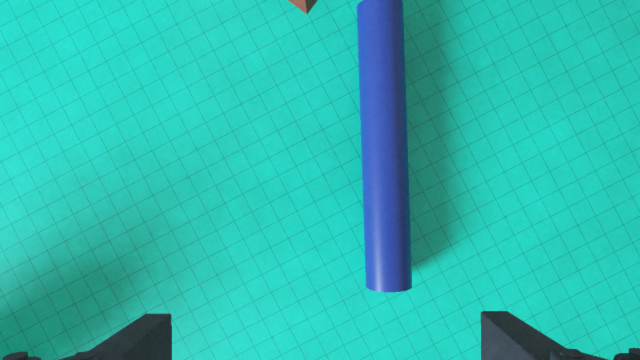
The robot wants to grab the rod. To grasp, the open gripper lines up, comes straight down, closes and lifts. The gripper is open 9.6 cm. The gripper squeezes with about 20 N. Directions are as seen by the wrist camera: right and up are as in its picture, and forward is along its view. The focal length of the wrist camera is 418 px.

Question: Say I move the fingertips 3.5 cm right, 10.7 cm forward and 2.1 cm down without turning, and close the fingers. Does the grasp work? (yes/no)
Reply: no

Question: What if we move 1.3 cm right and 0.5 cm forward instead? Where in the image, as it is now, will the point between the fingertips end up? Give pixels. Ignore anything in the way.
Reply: (364, 338)
